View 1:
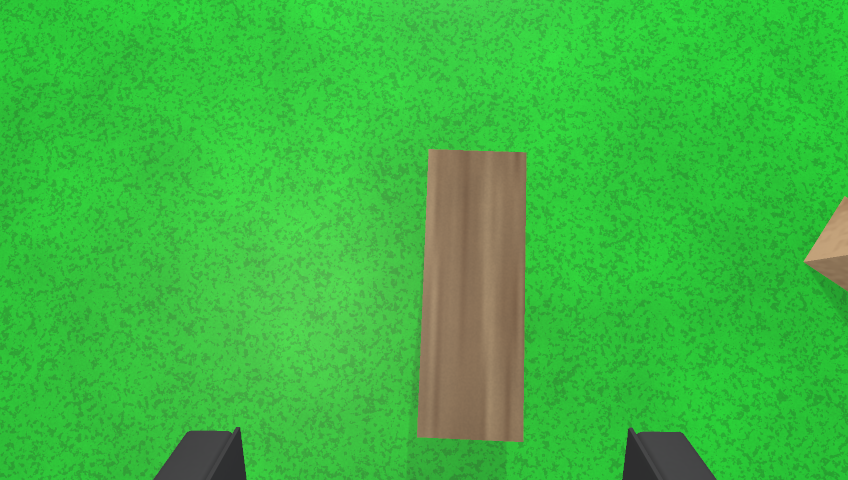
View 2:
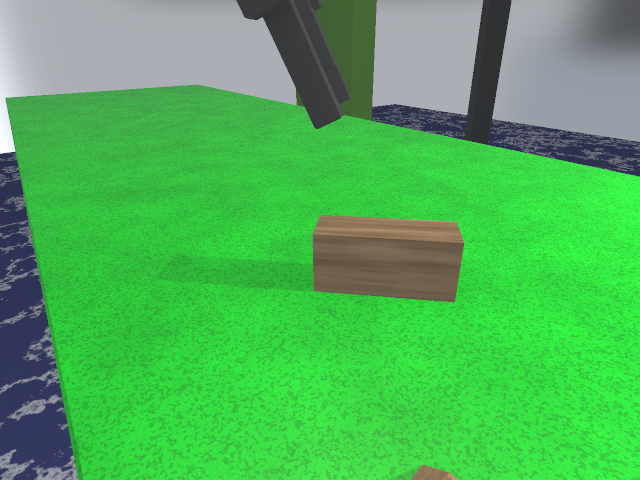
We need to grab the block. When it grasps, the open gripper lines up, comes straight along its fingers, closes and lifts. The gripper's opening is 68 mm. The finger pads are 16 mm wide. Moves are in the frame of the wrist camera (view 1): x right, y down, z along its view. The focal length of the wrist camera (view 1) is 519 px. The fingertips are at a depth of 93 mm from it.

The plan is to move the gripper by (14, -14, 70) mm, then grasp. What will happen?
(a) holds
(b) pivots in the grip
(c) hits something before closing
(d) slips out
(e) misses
e

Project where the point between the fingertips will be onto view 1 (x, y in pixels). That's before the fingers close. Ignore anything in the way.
(475, 324)
